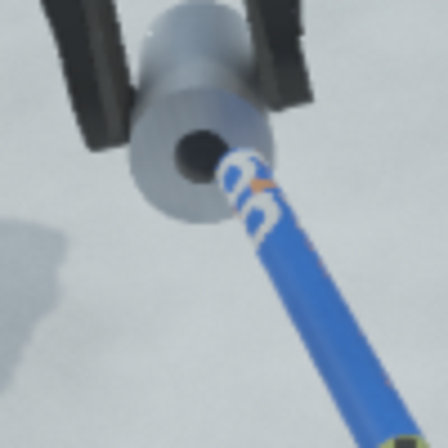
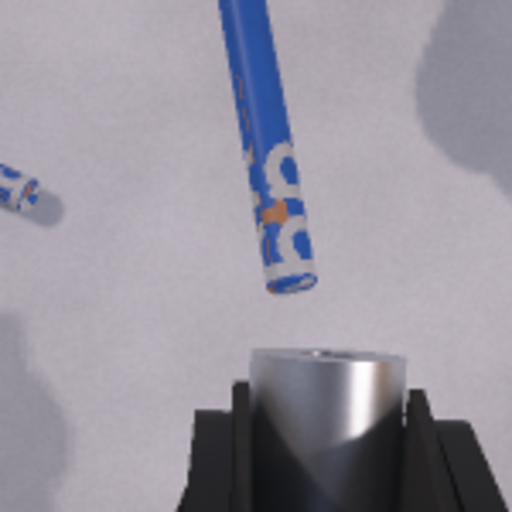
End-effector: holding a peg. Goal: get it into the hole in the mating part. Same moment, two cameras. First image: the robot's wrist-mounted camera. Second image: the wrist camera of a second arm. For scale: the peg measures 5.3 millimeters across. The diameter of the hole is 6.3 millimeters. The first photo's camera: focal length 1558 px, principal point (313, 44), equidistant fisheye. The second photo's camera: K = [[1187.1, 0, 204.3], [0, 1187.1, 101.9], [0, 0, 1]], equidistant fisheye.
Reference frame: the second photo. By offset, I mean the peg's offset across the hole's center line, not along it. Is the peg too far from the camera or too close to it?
Too close to the camera, by 0.8 mm.
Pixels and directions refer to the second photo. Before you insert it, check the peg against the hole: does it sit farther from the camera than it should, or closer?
Closer
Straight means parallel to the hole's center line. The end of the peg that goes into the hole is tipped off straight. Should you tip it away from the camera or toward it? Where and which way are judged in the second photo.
away
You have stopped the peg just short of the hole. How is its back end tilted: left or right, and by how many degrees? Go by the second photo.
Left, 13°
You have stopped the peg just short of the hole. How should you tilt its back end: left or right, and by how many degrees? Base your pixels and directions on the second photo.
Right, 13°
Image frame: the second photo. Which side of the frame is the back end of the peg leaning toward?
Left
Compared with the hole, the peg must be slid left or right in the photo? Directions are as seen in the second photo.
Right
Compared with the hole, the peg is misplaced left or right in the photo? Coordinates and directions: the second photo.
Left
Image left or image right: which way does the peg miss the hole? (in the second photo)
Image left
